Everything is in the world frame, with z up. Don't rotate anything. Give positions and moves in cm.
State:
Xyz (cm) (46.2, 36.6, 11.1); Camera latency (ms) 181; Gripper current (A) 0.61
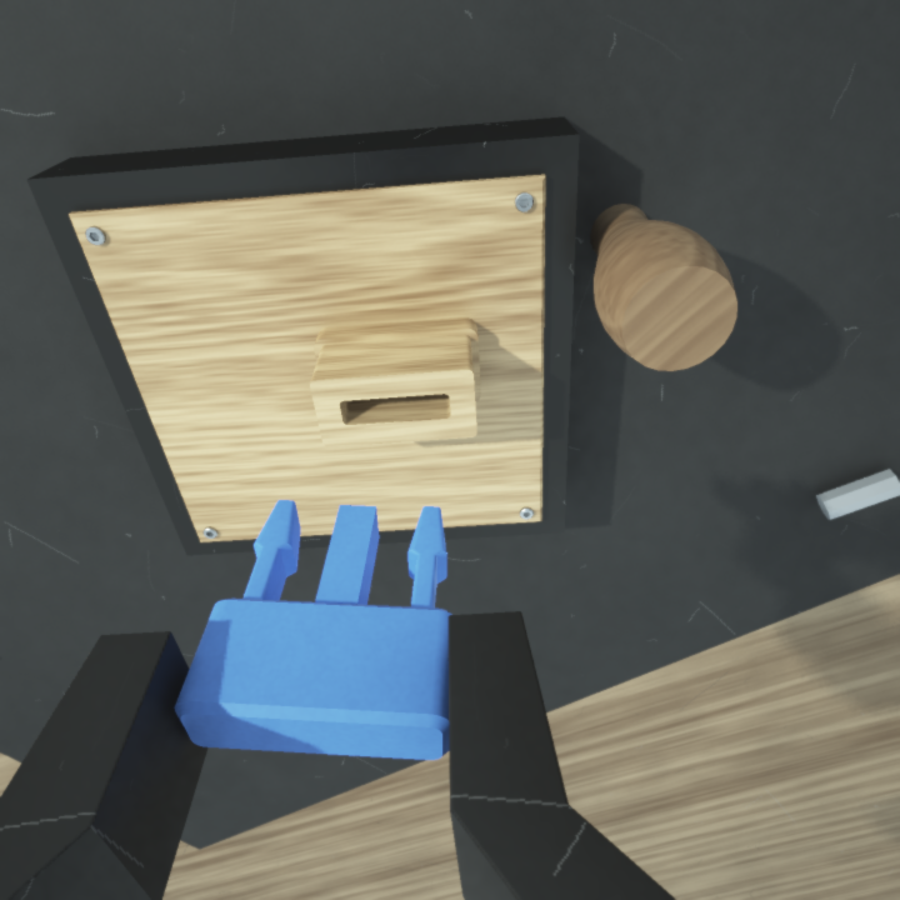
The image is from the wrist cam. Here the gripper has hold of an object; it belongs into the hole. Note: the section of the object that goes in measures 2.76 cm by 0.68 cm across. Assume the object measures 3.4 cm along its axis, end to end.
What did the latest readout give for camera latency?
181 ms
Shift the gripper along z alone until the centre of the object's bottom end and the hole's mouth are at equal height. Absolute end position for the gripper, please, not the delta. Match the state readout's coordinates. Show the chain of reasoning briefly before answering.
Now at (46.2, 36.6, 11.1)
Move by (0.0, 0.0, -6.8)
x: 46.2 + 0.0 = 46.2
y: 36.6 + 0.0 = 36.6
z: 11.1 - 6.8 = 4.3
Answer: (46.2, 36.6, 4.3)
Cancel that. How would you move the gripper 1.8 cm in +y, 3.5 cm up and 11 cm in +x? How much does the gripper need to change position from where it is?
(11.0, 1.8, 3.5)
